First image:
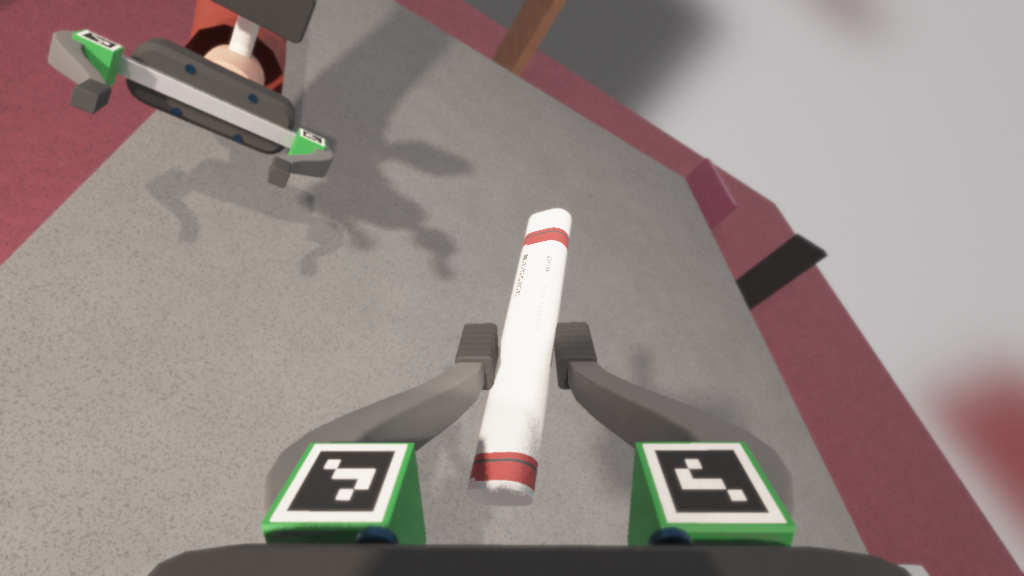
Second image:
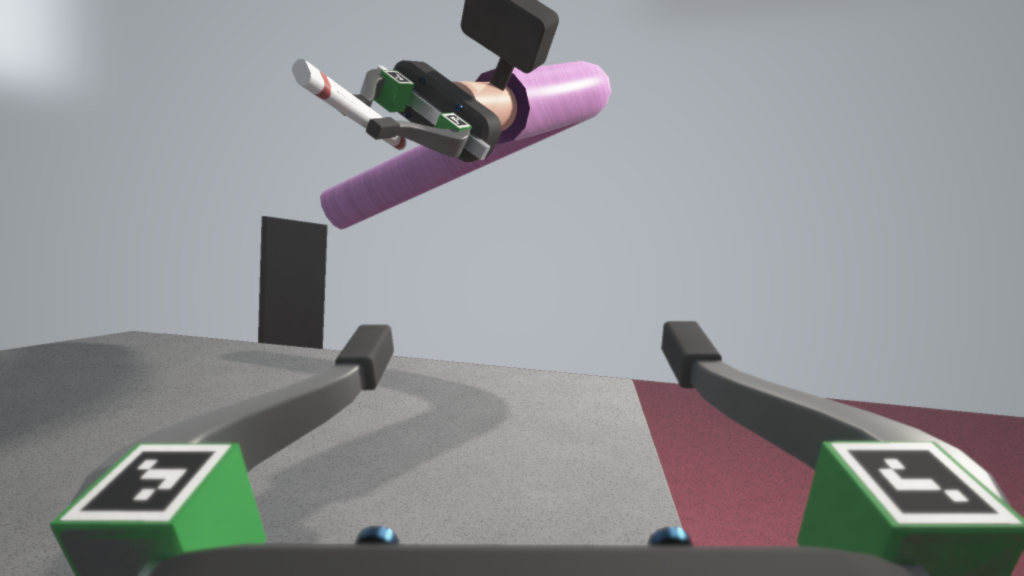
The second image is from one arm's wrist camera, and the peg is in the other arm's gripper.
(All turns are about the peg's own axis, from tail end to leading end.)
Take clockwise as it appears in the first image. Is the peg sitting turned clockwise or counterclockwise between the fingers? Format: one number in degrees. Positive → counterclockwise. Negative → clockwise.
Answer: 22.7
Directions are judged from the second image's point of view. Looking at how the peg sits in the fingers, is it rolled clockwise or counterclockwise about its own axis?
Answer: Clockwise
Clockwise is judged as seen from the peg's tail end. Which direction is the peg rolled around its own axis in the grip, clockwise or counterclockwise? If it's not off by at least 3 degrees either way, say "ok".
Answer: Counterclockwise
